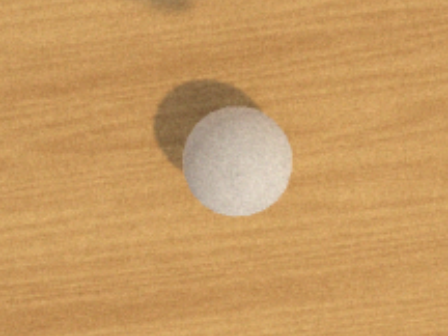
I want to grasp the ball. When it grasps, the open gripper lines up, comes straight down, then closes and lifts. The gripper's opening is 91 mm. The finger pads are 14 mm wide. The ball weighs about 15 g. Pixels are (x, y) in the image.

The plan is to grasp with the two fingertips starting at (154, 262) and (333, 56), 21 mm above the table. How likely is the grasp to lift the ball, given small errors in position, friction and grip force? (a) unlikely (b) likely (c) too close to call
b
